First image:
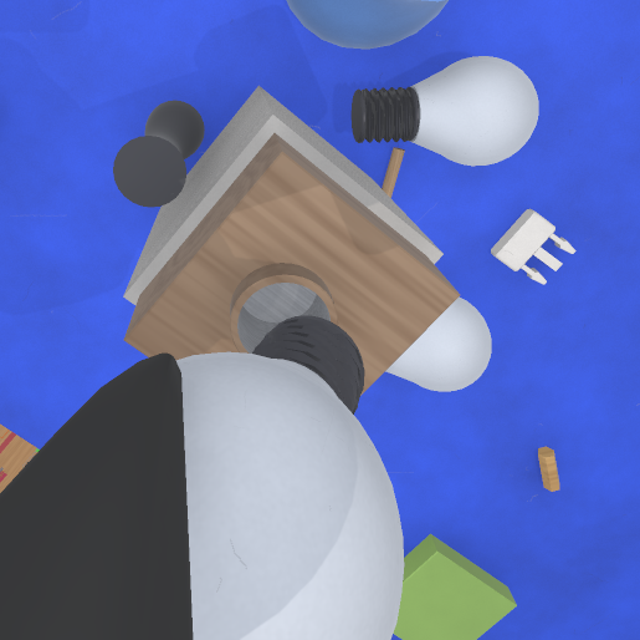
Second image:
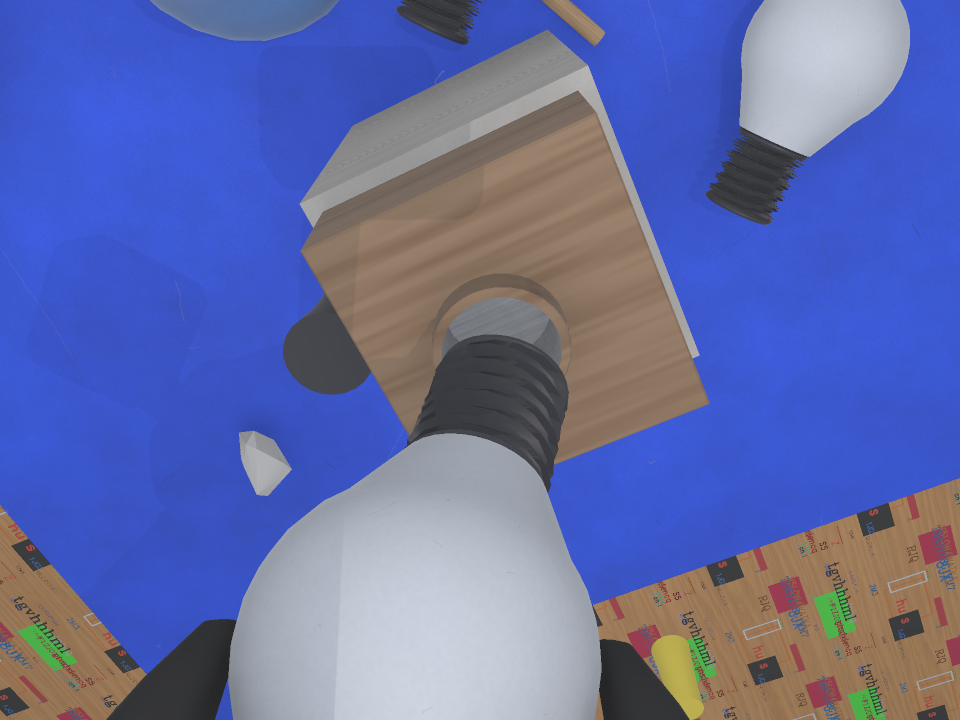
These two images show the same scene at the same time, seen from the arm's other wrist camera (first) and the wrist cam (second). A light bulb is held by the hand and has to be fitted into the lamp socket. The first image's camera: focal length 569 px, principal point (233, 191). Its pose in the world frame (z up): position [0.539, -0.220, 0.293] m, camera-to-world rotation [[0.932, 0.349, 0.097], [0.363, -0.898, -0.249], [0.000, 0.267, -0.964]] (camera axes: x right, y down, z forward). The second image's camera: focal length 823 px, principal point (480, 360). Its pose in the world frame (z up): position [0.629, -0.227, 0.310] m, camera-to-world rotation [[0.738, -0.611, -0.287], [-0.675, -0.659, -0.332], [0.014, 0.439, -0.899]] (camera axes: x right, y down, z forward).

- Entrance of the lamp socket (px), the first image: (284, 325)
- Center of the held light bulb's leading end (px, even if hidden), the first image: (311, 364)
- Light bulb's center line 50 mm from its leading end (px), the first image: (241, 499)
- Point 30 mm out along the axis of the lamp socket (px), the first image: (295, 389)
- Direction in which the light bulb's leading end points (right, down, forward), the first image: [0.35, -0.15, 0.92]
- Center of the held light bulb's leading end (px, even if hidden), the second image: (503, 382)
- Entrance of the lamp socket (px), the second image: (501, 353)
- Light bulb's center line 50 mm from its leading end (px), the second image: (431, 613)
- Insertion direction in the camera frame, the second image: [-0.01, -0.44, 0.90]
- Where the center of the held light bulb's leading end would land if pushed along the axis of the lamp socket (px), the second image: (499, 331)
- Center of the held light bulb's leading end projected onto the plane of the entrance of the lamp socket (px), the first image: (300, 316)

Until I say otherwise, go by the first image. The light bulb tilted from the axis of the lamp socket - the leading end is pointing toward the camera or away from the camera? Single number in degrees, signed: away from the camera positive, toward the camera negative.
10

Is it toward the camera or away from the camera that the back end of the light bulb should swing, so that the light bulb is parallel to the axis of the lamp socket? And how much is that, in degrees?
Away, 10 degrees

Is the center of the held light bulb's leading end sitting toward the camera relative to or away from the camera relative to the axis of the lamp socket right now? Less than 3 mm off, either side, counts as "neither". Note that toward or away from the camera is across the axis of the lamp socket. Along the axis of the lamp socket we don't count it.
neither

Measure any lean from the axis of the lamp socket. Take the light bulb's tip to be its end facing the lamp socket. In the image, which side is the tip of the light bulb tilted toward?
Right

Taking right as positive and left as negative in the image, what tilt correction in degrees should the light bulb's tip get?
-19°
